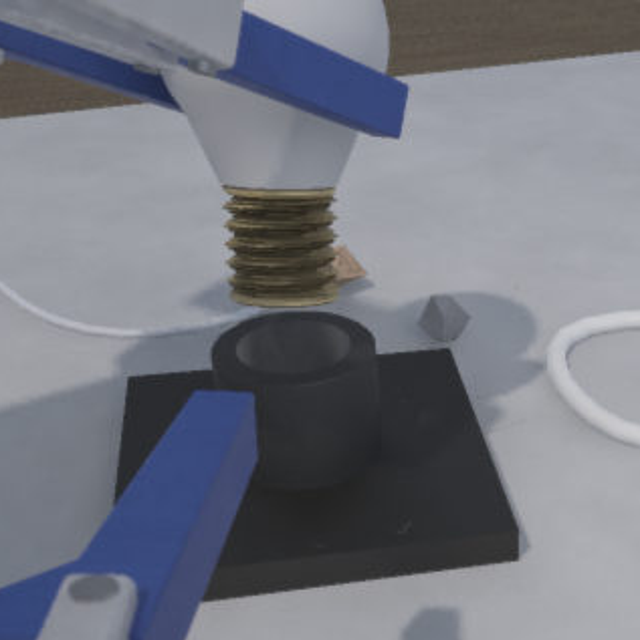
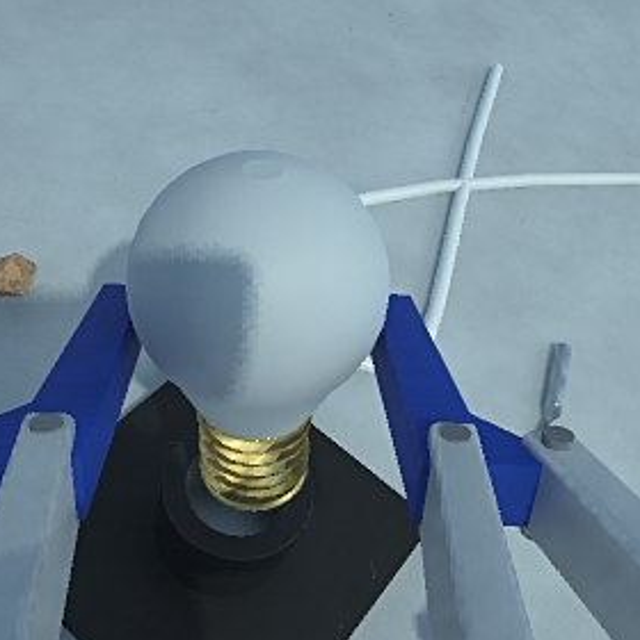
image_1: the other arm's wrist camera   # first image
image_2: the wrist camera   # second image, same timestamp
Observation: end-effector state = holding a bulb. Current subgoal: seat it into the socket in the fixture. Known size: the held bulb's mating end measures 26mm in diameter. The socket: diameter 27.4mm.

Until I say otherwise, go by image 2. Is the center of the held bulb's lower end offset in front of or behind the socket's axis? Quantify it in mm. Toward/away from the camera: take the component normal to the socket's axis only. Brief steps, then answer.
Image 2: bottom at x=253, y=469, socket at x=239, y=485
Image 1: bottom at x=284, y=298, socket at x=293, y=345
Let g be the gap along the axis, d the offset away from image 2's camera, and s the offset to the right in image 2
s ≈ 2.0 mm
In image 2 it looks 4.5 mm out along the axis: 0.45 g + 0.89 d - 0.01 s = 4.5
In image 1 it looks 11.1 mm out along the axis: 0.89 g + 0.18 d - 0.42 s = 11.1
Solving: g = 13.8 mm, d = -1.9 mm
So: In front, 1.9 mm
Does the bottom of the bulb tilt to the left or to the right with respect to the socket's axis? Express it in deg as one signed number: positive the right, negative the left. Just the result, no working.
+12
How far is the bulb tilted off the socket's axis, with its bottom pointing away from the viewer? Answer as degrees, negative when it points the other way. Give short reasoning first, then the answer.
Bottom at x=253, y=469
50 mm back along its center line: x=258, y=309
If it were straight, that would be at x=297, y=352
The difference has a component of 31.9 px away from the viewer
At about 4.06 px/mm, that's 31.9 / 4.06 = 7.9 mm
Its tail end leans asin(7.9 / 50) = 9° that way, so its bottom points toward the viewer
So: -9
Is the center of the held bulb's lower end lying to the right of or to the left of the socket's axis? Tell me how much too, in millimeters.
Right, 2.0 mm
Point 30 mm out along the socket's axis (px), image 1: x=280, y=228
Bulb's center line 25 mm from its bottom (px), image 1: x=279, y=187
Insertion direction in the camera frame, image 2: [-0.23, 0.56, 0.79]
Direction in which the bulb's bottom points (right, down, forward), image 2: [-0.07, 0.73, 0.68]
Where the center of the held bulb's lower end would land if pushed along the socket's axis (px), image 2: x=244, y=493
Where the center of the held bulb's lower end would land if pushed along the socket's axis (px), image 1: x=290, y=350
